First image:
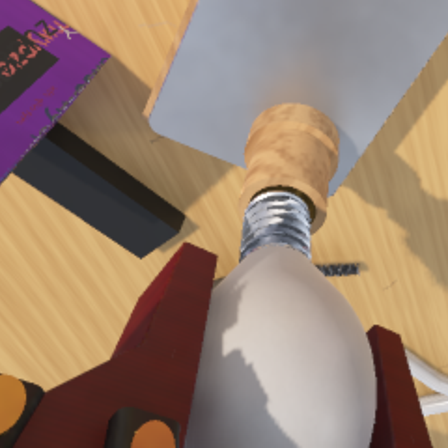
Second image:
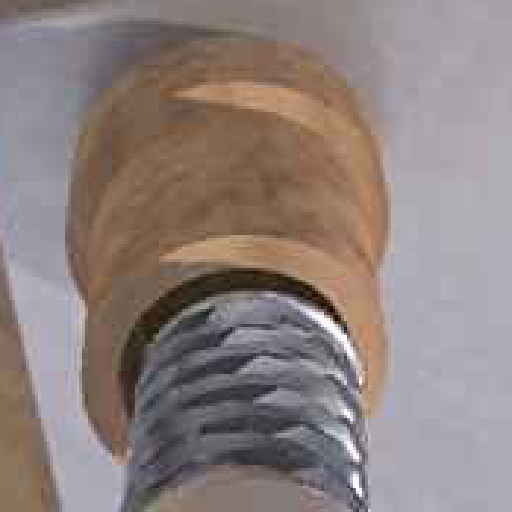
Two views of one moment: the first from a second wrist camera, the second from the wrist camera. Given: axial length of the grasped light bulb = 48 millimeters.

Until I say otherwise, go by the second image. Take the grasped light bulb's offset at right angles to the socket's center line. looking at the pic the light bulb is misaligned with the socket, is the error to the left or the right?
to the right
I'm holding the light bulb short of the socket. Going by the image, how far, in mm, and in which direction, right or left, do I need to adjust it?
0.8 mm, left
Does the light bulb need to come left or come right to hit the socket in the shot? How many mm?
Left, 0.8 mm
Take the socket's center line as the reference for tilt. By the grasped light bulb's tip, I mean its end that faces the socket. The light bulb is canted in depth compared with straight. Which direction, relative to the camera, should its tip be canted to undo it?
Away from the camera
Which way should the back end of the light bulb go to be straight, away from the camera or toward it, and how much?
Toward the camera, 6.7 degrees.
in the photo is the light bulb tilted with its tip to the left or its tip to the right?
right
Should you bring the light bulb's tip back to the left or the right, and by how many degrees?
The left, 4.1°
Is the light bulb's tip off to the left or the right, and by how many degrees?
The right, 4.1°
